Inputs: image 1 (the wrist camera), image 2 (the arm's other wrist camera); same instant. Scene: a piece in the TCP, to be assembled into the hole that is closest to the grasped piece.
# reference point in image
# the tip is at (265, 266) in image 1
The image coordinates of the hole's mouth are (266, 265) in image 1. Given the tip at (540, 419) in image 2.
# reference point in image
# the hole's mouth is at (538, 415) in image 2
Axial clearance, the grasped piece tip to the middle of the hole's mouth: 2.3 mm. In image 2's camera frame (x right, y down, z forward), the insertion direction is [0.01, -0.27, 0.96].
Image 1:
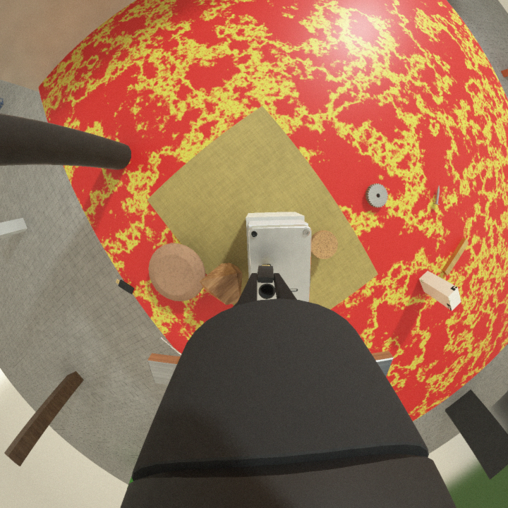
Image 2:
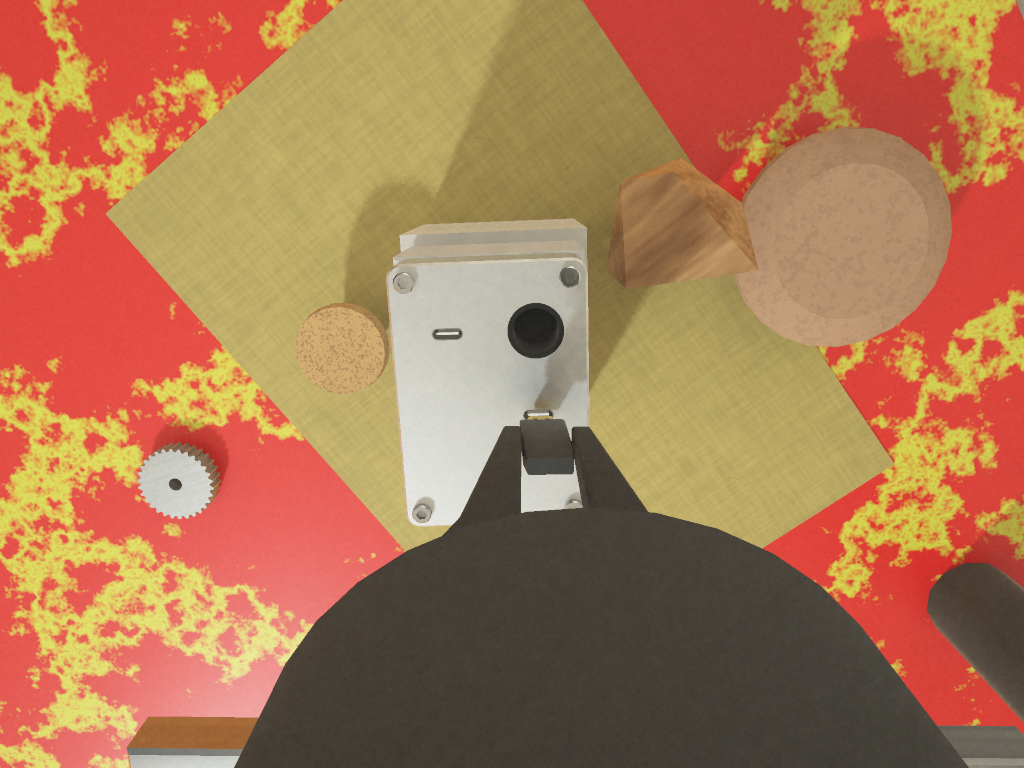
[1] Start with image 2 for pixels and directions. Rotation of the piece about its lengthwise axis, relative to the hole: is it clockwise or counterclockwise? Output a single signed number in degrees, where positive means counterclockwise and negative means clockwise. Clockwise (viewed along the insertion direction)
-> -2
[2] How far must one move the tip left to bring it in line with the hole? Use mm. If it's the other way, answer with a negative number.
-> +0.6
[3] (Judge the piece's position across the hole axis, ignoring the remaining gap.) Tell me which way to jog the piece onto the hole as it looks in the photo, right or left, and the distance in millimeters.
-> Left, 0.6 millimeters
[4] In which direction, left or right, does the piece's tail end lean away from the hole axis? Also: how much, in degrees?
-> 2° right
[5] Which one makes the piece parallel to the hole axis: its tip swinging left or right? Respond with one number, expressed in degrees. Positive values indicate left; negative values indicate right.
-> -2
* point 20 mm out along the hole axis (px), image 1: (267, 272)
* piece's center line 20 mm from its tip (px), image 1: (265, 272)
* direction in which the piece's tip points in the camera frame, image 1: [0.06, -0.27, 0.96]
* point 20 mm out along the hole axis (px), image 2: (539, 437)
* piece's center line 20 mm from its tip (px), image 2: (545, 441)
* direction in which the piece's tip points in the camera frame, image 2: [-0.03, -0.27, 0.96]
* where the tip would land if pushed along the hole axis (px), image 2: (540, 417)
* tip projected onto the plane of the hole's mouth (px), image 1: (265, 265)
